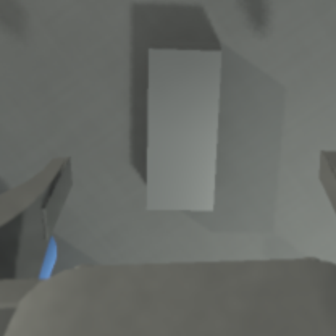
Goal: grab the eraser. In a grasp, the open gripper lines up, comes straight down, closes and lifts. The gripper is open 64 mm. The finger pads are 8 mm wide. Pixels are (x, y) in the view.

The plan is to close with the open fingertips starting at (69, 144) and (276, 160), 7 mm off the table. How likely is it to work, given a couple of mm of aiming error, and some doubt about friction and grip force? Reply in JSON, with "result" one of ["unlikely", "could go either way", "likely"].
{"result": "likely"}
